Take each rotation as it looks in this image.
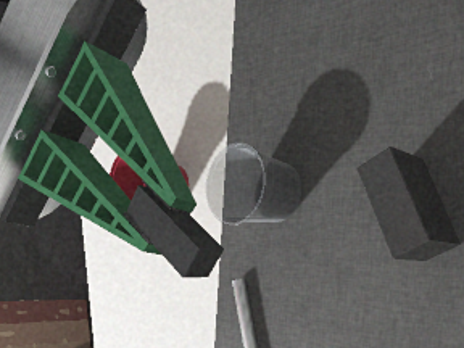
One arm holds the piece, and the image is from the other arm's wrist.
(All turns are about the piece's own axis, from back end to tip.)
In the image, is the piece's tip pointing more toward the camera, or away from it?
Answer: toward
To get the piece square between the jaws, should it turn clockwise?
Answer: yes
